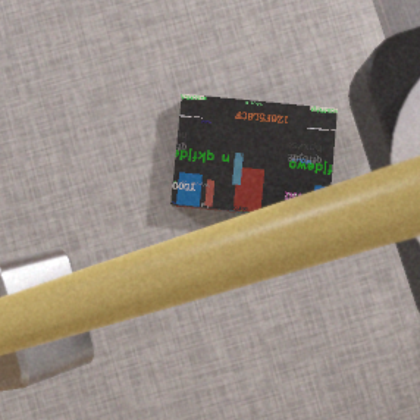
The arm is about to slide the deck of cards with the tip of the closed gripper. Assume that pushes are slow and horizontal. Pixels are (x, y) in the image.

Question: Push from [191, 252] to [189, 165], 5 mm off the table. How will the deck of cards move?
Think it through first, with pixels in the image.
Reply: In the image, it goes mostly up.
The center of mass is at [253, 158].
The push's line passes left of the center of mass.
Pushing up, left of the center of mass, turns it clockwise.
Answer: It slides, and turns clockwise by about 30° (seen from above).
